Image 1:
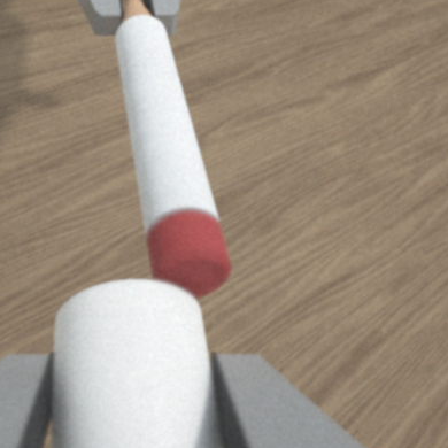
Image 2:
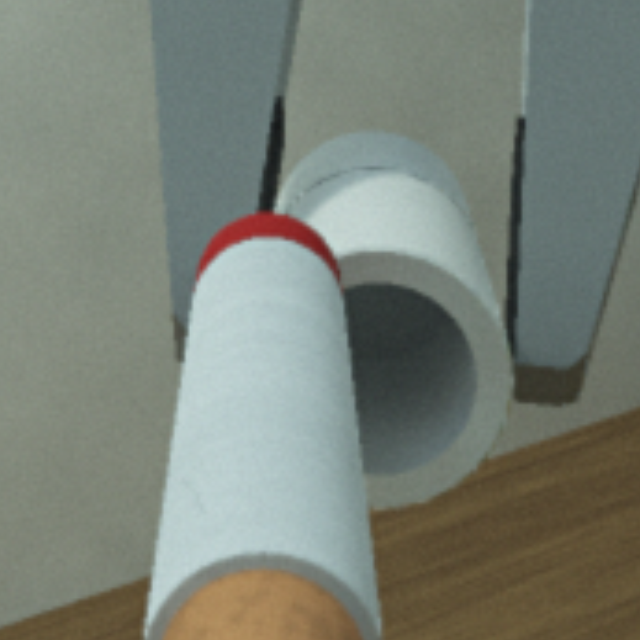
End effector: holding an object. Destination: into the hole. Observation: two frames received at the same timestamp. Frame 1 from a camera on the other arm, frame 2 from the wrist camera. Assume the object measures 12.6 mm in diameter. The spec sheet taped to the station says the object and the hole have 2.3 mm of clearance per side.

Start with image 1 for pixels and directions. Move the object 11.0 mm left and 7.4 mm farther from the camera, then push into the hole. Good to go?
No. Tilt the object's tail end 3° right and 2° closer to the camera, pivoting on its leading end. Then make that move, and push it straight in.
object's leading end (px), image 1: (193, 279)
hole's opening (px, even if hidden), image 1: (128, 319)
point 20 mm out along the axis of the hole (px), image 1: (122, 220)
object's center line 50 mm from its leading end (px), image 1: (151, 87)
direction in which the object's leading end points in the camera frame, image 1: [0.11, 0.62, -0.78]
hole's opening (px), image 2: (379, 379)
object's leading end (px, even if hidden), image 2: (268, 280)
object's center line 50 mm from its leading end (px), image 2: (265, 509)
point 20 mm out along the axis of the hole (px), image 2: (382, 453)
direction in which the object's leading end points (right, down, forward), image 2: [0.02, -0.08, 1.00]
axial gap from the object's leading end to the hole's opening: 1.4 mm
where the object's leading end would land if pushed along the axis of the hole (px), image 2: (269, 276)
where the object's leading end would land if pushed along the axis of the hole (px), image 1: (194, 287)
